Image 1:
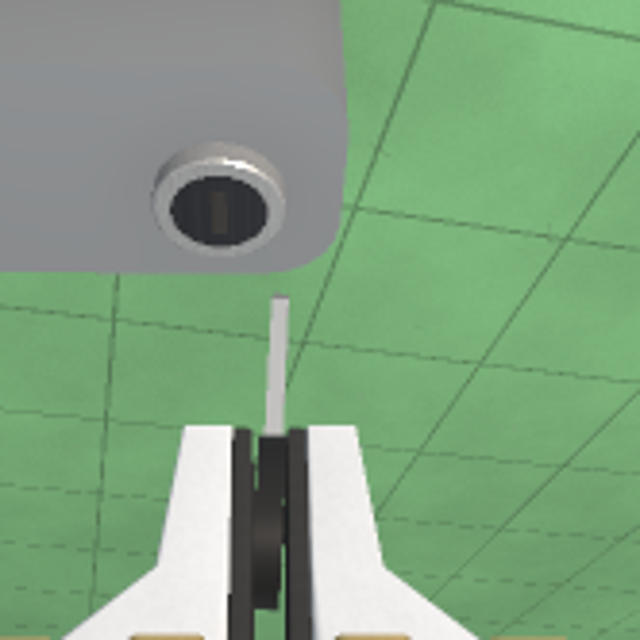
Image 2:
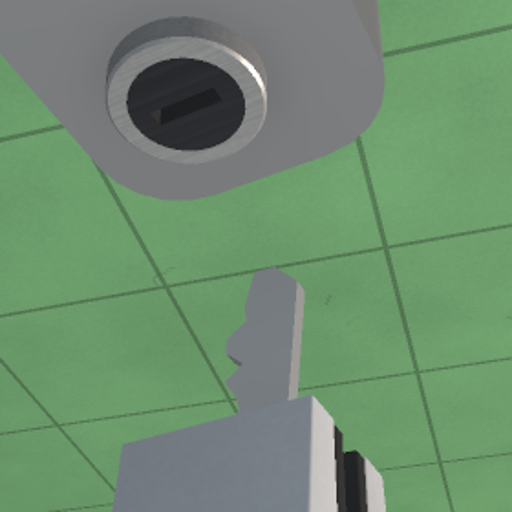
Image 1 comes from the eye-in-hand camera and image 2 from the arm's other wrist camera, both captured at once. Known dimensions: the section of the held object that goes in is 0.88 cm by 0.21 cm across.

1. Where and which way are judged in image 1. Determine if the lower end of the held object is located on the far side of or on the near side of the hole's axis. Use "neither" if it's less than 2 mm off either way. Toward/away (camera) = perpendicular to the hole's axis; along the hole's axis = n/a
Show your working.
Image 1: tip at (280, 300), hole at (219, 213)
Image 2: tip at (268, 274), hole at (186, 106)
Let g be the gap along the axis, d the offset away from image 1's camera, and s the offset to the right in image 1
s ≈ 8.9 mm
In image 1 it looks 10.7 mm out along the axis: 0.71 g + 0.71 d - 0.03 s = 10.7
In image 2 it looks 10.6 mm across the axis (right is positive): -0.86 d + 0.51 s = 10.6
Solving: g = 22.5 mm, d = -7.0 mm
Final answer: Near side
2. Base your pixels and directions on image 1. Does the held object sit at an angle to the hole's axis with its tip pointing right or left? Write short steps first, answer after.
Tip at (280, 300)
30 mm back along its center line: (270, 509)
If it were straight, that would be at (282, 502)
The difference has a component of 11.3 px left
At about 8.62 px/mm, that's 11.3 / 8.62 = 1.3 mm
Its rear end leans asin(1.3 / 30) = 2° that way, so its tip points right
Final answer: Right
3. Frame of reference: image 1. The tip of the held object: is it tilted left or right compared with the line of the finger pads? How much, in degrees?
3° right
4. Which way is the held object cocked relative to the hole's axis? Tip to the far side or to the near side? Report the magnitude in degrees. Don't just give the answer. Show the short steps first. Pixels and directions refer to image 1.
Tip at (280, 300)
30 mm back along its center line: (270, 509)
If it were straight, that would be at (282, 502)
The difference has a component of 7.9 px to the far side
At about 3.84 px/mm, that's 7.9 / 3.84 = 2.1 mm
Its rear end leans asin(2.1 / 30) = 4° that way, so its tip points to the near side
Final answer: 4° to the near side
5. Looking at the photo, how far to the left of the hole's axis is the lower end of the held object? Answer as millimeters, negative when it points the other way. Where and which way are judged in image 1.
-8.9
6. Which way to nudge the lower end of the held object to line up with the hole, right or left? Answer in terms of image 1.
Left
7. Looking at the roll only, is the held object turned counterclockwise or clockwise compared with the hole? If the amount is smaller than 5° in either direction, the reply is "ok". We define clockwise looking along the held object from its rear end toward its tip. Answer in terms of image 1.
ok
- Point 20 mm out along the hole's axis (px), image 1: (215, 316)
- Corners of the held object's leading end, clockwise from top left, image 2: (254, 272), (274, 266), (282, 277), (262, 282)
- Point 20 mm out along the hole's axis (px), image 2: (180, 228)
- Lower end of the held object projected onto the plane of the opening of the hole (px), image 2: (267, 137)
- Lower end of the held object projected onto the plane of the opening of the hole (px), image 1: (279, 178)
